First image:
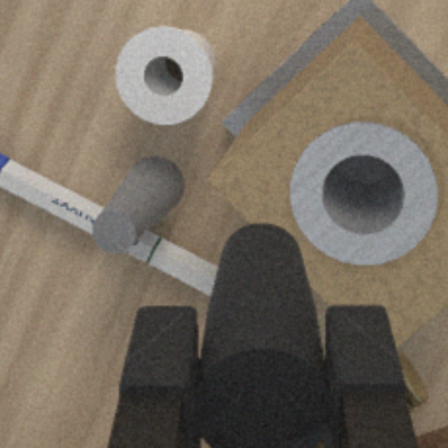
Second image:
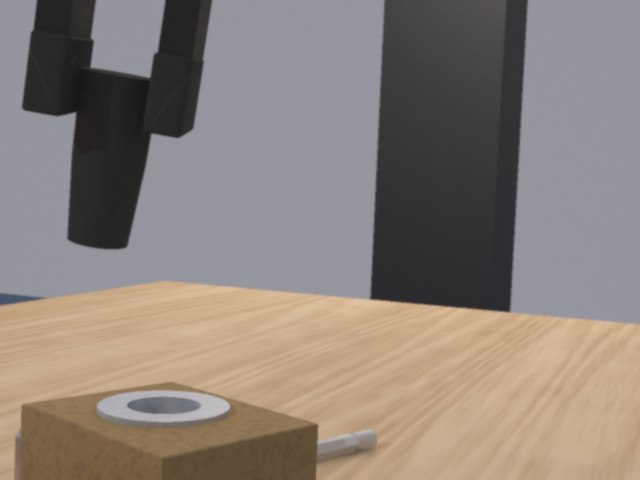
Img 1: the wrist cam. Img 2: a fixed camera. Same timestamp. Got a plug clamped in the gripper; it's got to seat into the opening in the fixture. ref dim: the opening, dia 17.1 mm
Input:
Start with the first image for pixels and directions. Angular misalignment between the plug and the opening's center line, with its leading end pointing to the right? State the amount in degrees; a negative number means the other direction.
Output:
-9
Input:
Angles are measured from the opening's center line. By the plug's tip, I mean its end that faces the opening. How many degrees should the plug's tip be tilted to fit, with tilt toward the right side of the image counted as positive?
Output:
9°
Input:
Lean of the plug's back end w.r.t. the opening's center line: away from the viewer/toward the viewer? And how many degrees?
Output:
away, 6°
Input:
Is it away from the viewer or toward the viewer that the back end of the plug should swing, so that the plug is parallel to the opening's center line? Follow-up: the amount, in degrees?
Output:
toward, 6°
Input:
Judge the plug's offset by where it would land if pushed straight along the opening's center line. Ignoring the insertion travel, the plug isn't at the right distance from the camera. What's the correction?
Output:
Bring it closer to the camera.
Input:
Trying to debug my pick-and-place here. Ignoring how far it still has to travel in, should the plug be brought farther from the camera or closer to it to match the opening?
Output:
Closer
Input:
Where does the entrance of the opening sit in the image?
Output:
(363, 194)
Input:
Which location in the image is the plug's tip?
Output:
(261, 259)
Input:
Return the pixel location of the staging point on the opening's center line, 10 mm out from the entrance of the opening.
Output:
(362, 209)
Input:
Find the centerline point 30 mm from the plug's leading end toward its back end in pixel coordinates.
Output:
(262, 369)
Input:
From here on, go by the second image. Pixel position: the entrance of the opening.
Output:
(164, 405)
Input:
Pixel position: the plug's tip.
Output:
(97, 241)
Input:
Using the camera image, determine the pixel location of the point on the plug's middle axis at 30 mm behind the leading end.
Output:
(116, 111)
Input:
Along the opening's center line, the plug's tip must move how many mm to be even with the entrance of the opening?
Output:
37 mm
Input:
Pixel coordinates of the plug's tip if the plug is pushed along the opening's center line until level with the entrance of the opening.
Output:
(92, 403)
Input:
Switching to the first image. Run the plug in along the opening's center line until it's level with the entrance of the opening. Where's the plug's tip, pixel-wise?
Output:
(284, 194)
